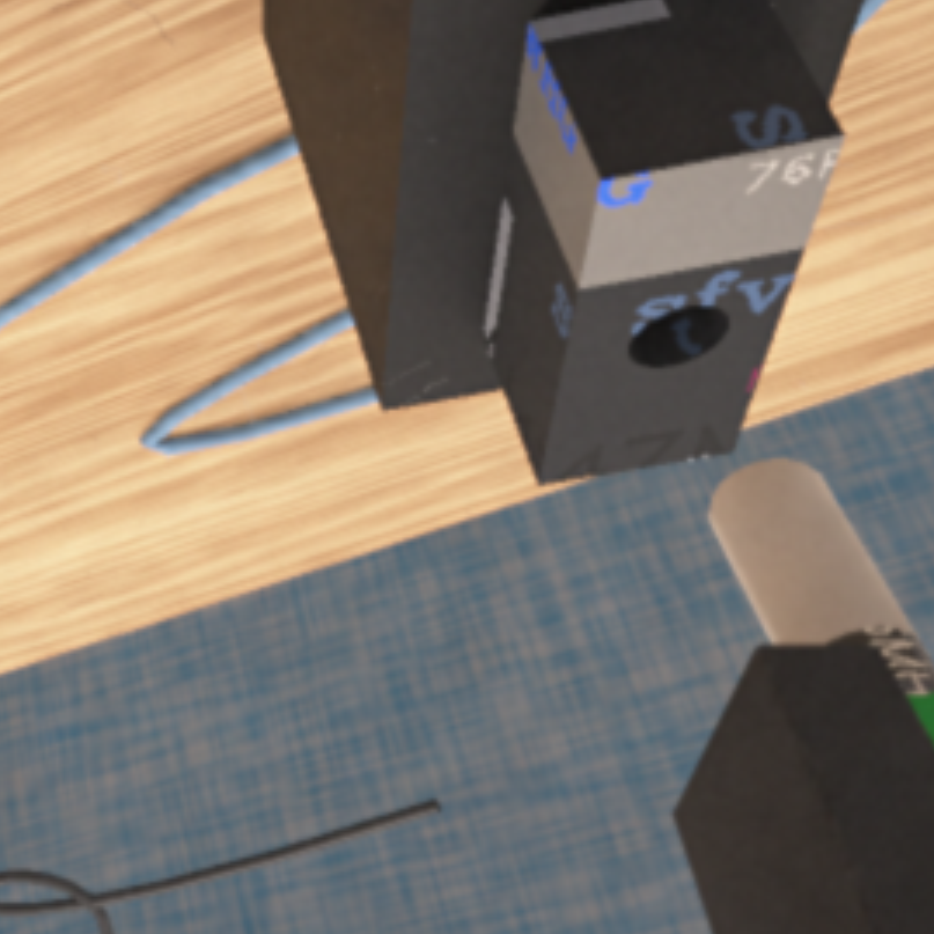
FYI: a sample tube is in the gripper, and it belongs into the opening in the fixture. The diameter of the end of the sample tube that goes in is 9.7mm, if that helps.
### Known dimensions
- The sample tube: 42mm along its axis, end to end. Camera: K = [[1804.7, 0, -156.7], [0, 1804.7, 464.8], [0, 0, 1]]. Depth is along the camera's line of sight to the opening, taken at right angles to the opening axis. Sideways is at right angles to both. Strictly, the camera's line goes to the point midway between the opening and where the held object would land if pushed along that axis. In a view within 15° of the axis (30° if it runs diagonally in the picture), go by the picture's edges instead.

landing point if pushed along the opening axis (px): (646, 241)
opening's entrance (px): (678, 337)
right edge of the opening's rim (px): (728, 317)
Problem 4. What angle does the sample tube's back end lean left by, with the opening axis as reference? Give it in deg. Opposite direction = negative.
-3
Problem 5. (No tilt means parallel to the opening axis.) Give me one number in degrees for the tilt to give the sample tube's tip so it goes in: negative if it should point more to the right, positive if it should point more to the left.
-3°
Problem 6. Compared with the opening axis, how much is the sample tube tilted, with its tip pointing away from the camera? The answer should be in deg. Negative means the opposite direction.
13
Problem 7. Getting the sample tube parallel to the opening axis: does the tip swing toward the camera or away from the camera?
toward
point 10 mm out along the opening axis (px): (712, 412)
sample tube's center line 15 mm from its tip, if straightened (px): (829, 642)
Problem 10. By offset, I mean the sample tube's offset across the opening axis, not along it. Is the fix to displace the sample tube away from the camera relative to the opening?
Yes
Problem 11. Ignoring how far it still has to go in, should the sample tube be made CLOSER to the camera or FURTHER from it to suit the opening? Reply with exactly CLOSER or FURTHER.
FURTHER
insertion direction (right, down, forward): [-0.08, -0.81, 0.58]
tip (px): (762, 495)
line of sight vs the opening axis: 57 deg
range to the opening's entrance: 21.0 cm
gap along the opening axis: 30.4 mm
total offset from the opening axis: 18.0 mm
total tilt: 13 deg
